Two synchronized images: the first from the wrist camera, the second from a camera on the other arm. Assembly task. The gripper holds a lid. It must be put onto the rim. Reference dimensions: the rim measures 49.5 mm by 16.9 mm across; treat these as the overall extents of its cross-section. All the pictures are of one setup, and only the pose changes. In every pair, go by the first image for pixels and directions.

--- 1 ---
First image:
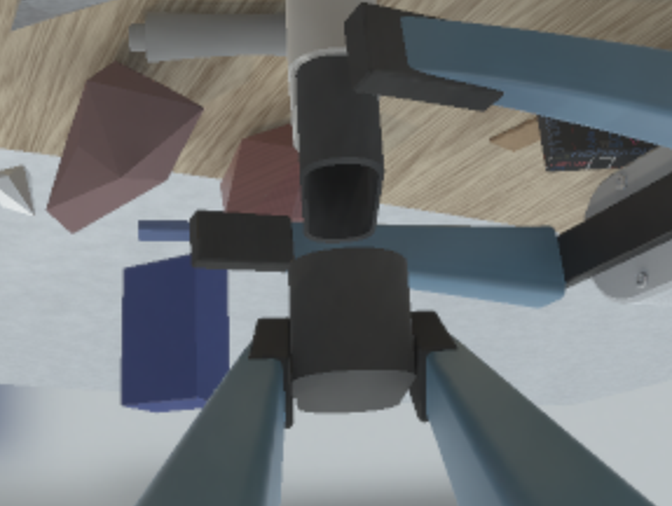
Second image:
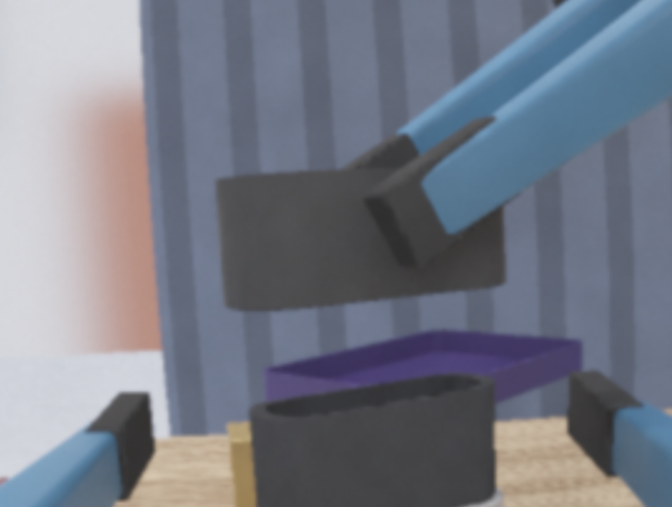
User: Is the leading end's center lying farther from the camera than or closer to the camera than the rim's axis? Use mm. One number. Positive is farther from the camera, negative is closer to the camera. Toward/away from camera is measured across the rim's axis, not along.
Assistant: 0.0
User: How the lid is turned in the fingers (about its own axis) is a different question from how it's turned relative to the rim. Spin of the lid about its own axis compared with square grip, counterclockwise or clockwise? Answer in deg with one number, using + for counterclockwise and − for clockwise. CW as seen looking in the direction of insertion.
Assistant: 0.0
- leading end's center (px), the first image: (345, 289)

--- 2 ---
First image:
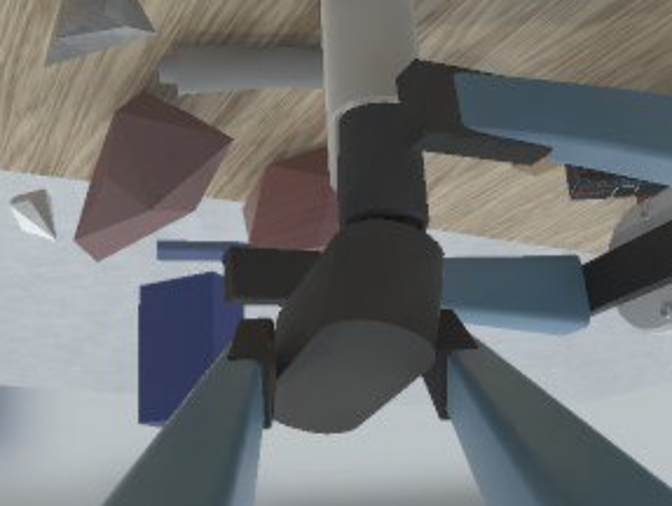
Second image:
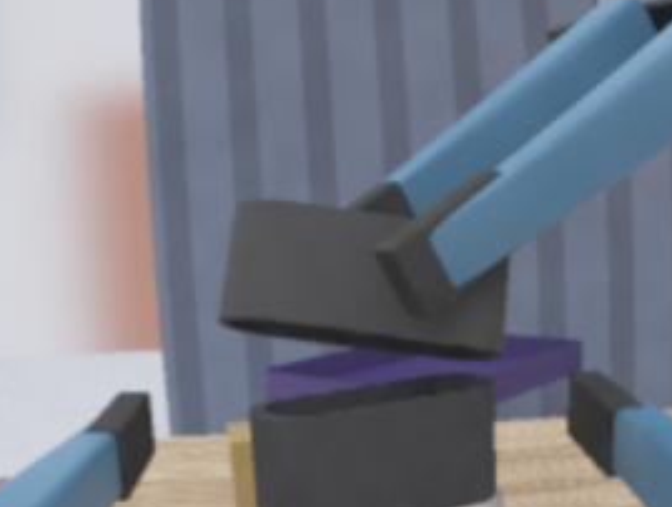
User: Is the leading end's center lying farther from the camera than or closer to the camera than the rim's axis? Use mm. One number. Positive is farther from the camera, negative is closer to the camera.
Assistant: -1.0
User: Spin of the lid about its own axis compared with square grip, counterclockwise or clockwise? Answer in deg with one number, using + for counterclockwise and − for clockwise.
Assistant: -22.0
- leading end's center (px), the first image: (354, 291)

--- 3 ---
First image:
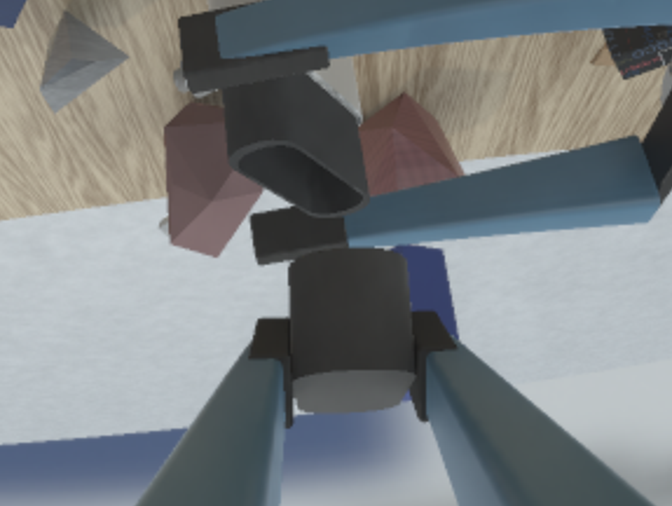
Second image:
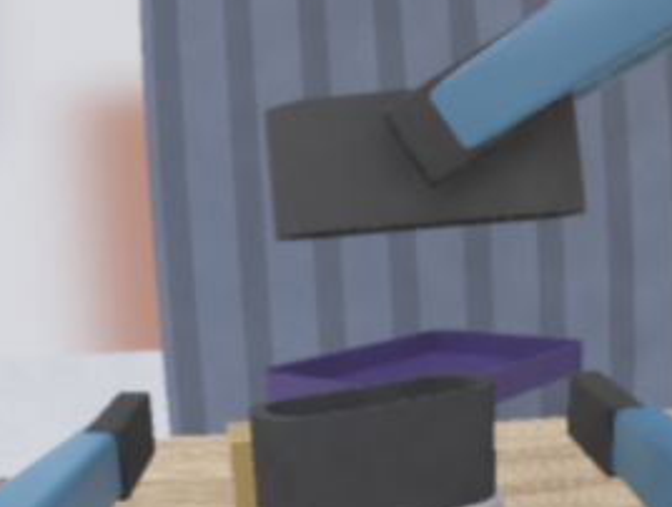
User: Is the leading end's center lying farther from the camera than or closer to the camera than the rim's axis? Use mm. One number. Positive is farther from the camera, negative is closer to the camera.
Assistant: -11.0
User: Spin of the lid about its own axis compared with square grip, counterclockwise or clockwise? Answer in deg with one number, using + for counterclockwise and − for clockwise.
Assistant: 0.0
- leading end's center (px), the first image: (345, 289)

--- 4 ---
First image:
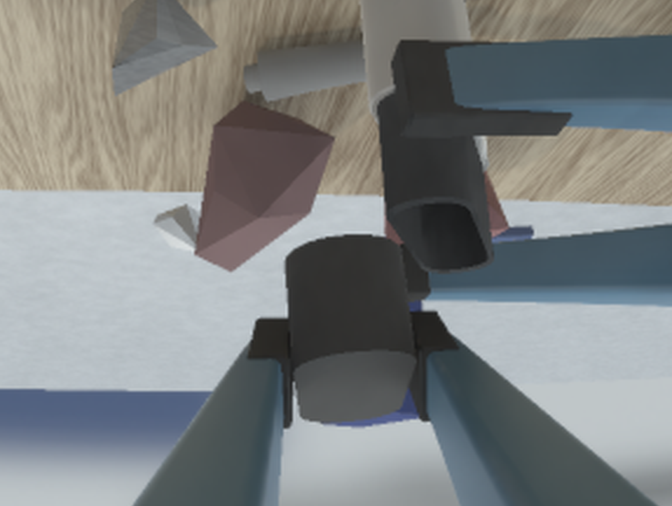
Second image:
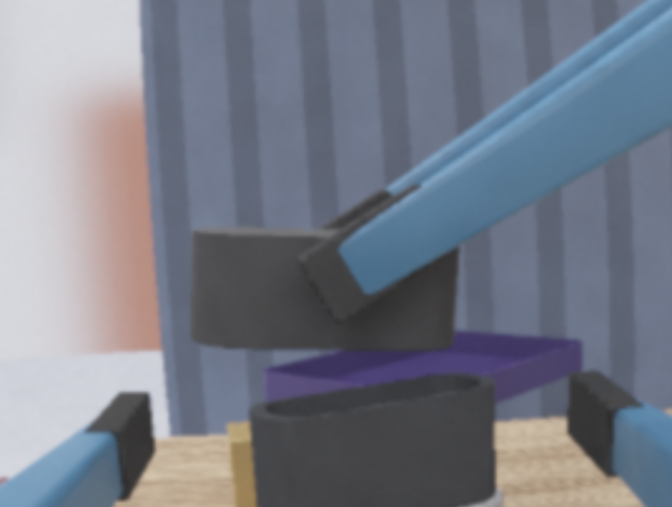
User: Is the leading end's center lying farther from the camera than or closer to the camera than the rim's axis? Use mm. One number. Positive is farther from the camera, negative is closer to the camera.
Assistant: 4.7
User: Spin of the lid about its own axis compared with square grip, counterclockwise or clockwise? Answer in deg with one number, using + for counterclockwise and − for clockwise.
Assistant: 0.1
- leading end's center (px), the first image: (341, 289)
